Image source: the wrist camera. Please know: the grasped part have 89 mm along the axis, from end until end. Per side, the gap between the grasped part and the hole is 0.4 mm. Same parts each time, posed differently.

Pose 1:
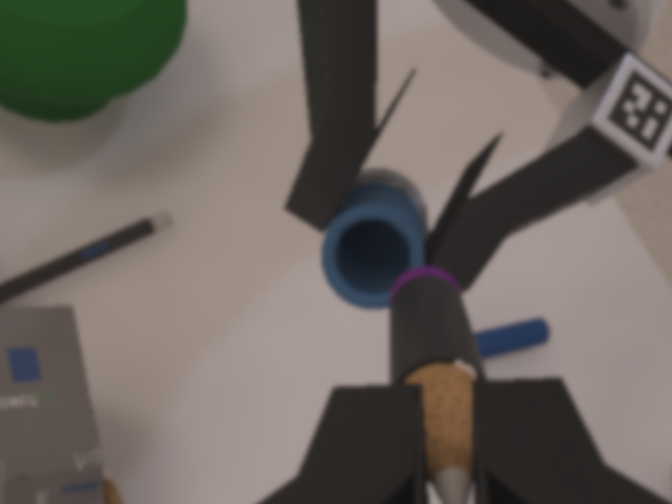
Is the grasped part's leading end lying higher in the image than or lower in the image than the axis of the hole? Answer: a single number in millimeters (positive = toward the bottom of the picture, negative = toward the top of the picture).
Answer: +6.0

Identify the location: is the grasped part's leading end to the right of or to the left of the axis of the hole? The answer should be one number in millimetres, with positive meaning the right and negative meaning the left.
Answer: +10.2
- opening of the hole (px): (372, 259)

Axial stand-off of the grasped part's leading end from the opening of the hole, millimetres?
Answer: Can't tell exactly from nearly end-on: probably 0 to 16 mm. A side view would settle it.

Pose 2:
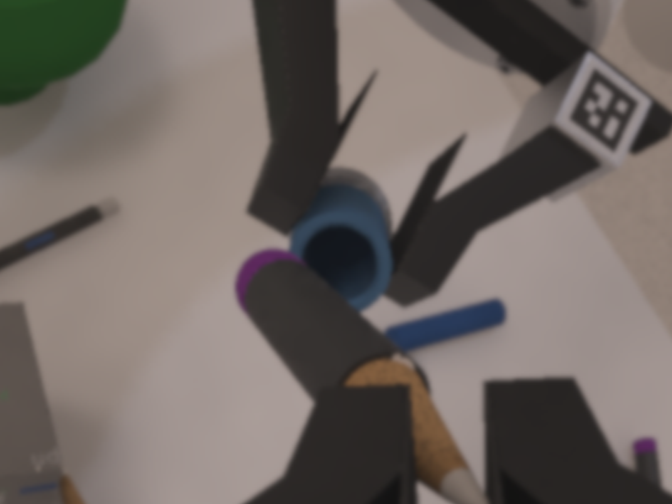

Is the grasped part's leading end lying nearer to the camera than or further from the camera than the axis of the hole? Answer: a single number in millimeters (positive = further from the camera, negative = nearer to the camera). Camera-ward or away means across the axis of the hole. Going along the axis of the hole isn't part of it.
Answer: +2.8

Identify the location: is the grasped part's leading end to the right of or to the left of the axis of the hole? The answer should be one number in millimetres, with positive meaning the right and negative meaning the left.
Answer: -11.8
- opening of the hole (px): (339, 265)
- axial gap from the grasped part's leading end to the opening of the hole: 11.7 mm

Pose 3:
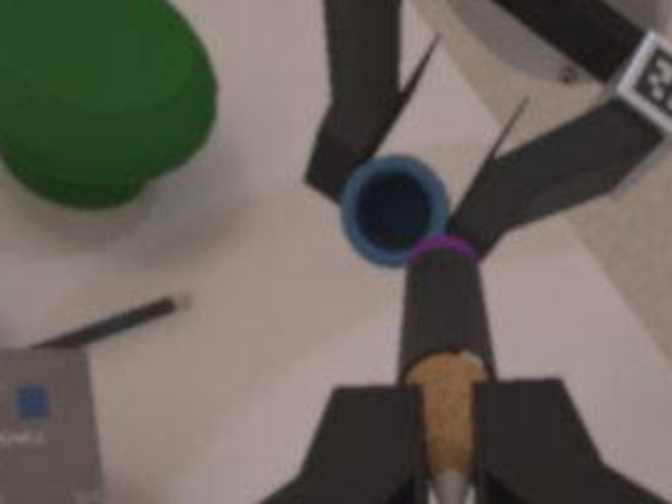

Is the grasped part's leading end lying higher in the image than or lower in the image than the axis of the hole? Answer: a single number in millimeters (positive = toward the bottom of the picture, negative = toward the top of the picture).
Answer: +10.3

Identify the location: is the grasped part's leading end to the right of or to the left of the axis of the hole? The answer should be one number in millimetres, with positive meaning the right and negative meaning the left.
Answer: +9.2
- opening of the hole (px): (393, 213)

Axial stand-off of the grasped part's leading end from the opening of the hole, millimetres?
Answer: Can't tell exactly from nearly end-on: probably 0 to 12 mm. A side view would settle it.

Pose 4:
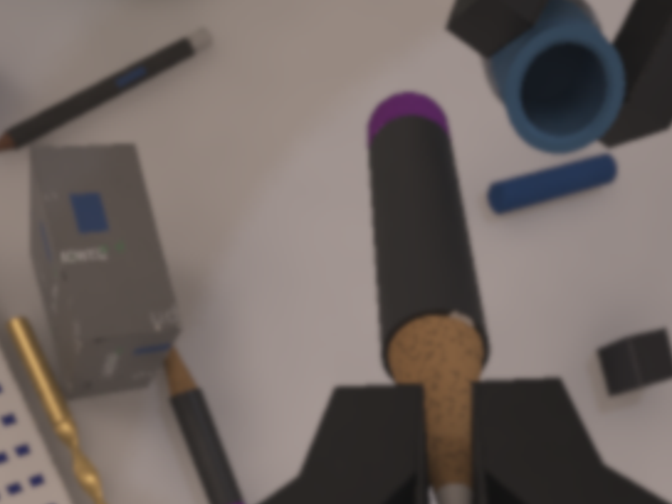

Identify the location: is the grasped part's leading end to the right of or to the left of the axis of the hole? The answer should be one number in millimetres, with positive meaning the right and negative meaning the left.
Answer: -26.6
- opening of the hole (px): (564, 92)
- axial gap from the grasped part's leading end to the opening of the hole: 4.0 mm

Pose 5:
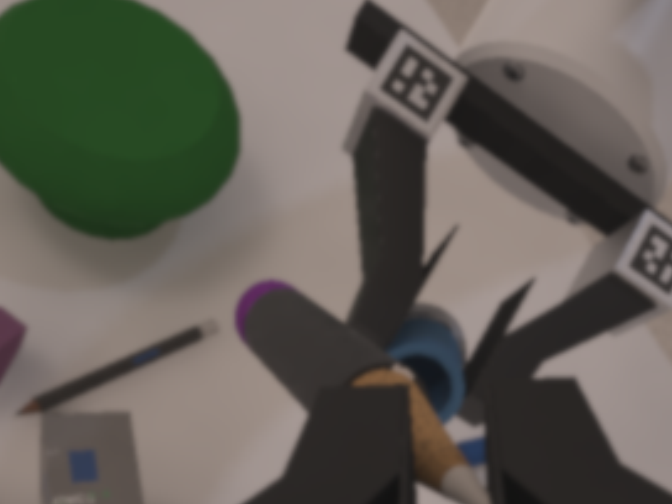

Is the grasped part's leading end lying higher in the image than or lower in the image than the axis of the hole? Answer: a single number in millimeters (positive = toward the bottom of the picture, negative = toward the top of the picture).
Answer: -20.0

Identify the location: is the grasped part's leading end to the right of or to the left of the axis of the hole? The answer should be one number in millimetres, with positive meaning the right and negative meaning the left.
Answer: -26.5
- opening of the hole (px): (417, 389)
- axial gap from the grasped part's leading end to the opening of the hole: 22.4 mm

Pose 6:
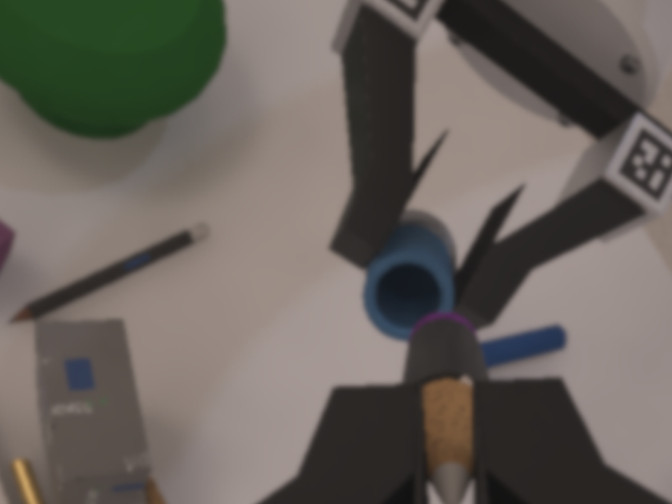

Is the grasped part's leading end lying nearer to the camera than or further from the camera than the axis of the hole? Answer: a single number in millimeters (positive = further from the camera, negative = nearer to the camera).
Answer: +1.4

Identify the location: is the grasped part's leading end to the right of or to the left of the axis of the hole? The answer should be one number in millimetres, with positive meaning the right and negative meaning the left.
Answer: +7.6
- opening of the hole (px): (408, 298)
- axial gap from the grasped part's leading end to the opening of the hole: 27.8 mm

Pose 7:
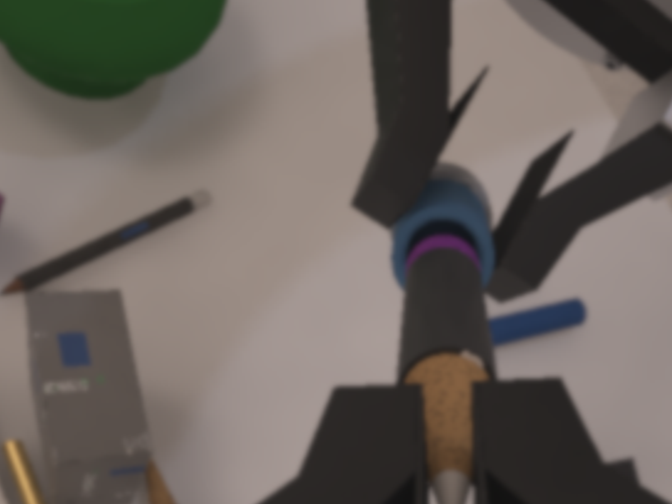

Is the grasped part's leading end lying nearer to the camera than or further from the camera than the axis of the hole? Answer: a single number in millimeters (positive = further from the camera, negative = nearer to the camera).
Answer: 0.0

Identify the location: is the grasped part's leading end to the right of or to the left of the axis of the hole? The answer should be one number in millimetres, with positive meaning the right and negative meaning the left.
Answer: 0.0
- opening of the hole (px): (442, 259)
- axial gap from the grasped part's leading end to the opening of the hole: 8.5 mm

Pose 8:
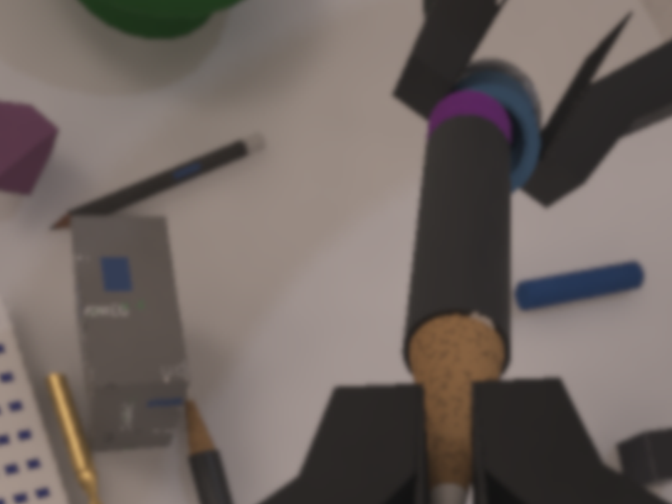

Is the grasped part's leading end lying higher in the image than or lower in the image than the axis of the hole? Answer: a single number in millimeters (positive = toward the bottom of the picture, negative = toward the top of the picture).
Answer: -4.8

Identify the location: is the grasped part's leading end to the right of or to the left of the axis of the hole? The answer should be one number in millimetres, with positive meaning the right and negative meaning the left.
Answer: -2.4
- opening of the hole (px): (484, 145)

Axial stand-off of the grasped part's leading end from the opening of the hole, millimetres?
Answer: Can't tell exactly from nearly end-on: probably 3 to 22 mm. A side view would settle it.
